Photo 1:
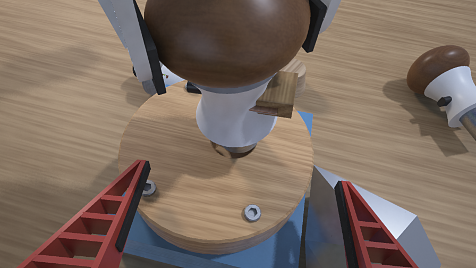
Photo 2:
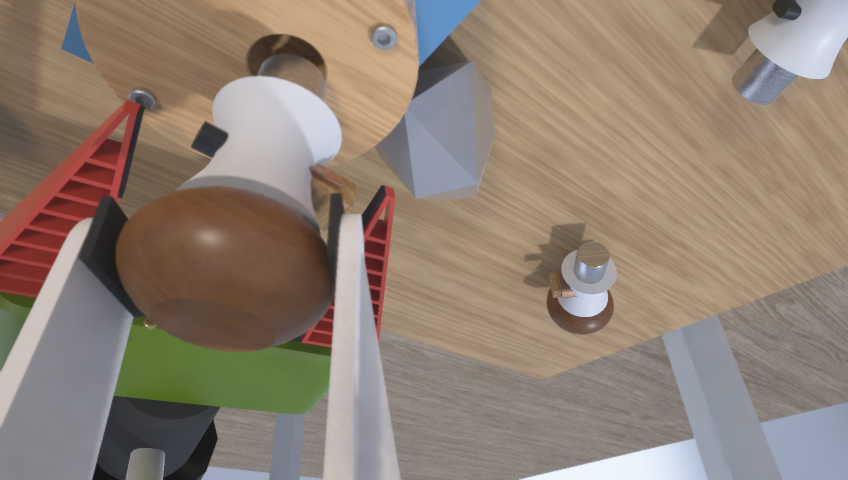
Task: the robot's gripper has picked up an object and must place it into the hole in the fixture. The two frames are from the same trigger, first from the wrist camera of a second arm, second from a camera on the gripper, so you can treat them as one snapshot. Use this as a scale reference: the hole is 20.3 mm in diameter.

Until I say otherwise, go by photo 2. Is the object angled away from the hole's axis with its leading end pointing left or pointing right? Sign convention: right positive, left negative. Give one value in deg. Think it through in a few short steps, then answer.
Leading end at (293, 80)
50 mm back along its center line: (244, 232)
If it were straight, that would be at (271, 233)
The difference has a component of 26.5 px left
At about 4.89 px/mm, that's 26.5 / 4.89 = 5.4 mm
Its tail end leans asin(5.4 / 50) = 6° that way, so its leading end points right
Answer: 6
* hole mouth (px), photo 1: (233, 138)
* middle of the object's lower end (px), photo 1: (239, 136)
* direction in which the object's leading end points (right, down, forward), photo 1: [0.06, 0.52, 0.85]
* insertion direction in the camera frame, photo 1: [-0.05, 0.56, 0.83]
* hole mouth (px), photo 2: (287, 68)
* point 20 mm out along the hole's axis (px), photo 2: (278, 120)
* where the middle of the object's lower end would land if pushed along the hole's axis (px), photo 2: (294, 73)
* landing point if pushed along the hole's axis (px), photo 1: (238, 139)
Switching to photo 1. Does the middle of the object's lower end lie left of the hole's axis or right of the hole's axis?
right
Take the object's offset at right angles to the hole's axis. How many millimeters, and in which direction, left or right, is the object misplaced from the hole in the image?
2.3 mm, right
